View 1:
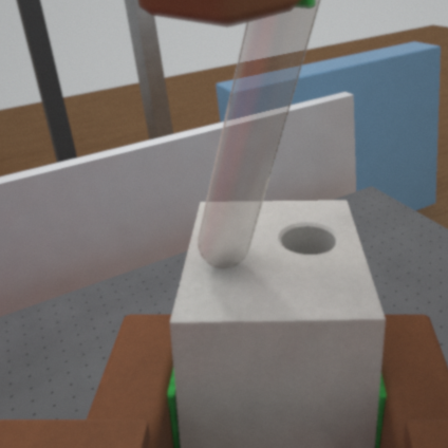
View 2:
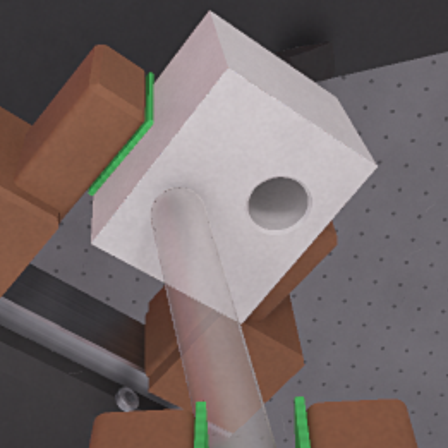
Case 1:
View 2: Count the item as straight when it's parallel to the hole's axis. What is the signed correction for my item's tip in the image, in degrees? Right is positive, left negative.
4°
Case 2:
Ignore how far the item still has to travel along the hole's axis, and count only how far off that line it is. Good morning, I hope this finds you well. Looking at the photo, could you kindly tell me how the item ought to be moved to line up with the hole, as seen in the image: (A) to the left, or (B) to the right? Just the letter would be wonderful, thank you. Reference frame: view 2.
B
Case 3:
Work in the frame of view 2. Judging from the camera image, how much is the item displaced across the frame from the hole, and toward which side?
16 mm toward the left
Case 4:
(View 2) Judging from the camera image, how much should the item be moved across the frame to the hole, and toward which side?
16 mm toward the right
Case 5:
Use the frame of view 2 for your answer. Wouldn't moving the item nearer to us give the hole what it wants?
No
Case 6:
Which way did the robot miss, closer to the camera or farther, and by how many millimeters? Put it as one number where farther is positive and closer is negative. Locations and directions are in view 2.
-7 mm
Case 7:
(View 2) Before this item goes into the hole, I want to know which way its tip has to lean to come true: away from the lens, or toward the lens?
Away from the lens
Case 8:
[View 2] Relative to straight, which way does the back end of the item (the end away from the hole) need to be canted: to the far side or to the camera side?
Camera side
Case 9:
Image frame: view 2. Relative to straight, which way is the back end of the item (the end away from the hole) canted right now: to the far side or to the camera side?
Far side
